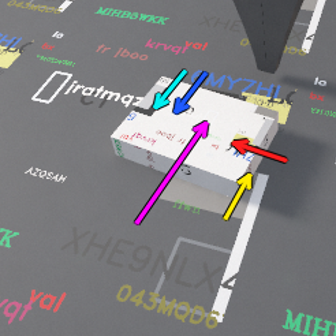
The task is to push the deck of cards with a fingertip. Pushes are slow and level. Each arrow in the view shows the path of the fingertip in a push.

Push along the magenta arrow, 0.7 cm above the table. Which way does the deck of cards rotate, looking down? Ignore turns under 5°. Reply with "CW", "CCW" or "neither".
neither

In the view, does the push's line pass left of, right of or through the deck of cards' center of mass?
Through it

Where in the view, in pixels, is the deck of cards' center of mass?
(197, 133)

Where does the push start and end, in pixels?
From (137, 222) to (205, 123)
